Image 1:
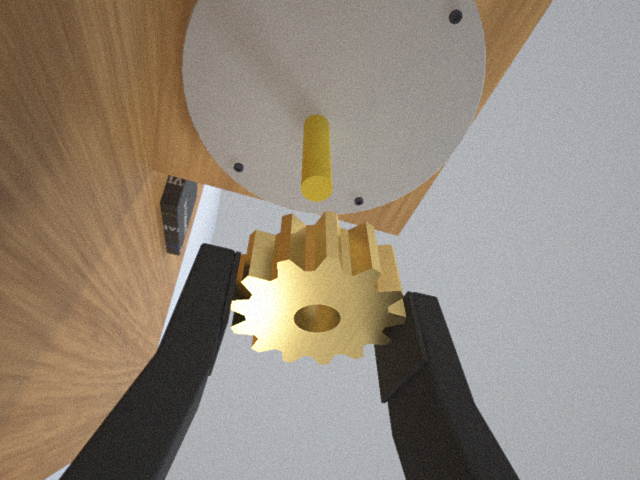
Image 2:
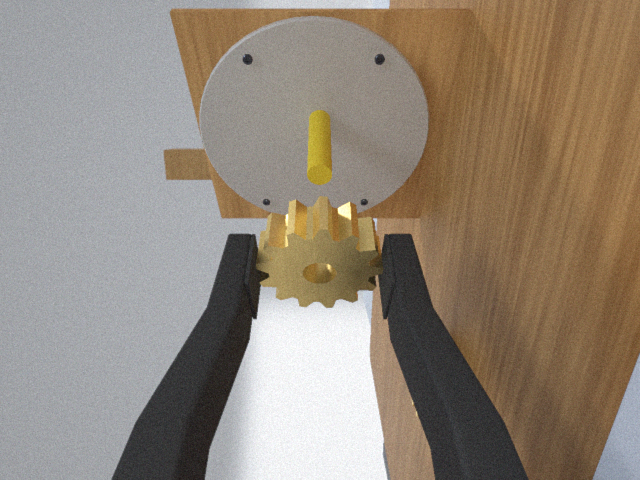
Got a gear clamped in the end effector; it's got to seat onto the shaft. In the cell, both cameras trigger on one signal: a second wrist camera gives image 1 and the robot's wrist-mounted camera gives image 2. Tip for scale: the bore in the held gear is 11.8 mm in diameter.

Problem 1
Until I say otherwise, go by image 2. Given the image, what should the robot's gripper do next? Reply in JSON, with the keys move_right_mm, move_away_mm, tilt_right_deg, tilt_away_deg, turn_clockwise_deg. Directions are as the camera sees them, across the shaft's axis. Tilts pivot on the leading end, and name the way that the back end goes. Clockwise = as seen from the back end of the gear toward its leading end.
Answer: {"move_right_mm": 0.0, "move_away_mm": -0.1, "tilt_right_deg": 0, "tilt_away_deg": 0, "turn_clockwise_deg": 0}

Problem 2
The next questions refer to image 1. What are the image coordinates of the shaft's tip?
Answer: [316, 189]

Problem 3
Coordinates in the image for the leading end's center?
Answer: [316, 272]

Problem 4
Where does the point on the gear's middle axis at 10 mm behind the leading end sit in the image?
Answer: [317, 301]

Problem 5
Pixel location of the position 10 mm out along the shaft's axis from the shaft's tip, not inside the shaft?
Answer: [316, 207]

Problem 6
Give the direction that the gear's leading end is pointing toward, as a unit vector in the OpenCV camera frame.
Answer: [-0.01, -0.69, 0.73]

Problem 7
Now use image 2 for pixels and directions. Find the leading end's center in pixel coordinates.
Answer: [319, 240]

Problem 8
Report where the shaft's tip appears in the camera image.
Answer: [319, 175]

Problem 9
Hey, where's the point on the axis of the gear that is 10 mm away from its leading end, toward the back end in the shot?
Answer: [319, 261]

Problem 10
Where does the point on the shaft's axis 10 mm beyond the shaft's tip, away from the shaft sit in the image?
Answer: [319, 189]

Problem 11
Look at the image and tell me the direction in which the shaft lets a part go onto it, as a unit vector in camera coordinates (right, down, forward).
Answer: [0.00, -0.74, 0.68]

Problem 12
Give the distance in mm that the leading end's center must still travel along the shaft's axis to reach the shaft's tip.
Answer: 39.1 mm

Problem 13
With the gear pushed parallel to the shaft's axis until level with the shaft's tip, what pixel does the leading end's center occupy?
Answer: [319, 175]

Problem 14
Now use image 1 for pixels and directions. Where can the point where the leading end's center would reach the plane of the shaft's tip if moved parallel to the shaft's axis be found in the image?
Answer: [316, 189]
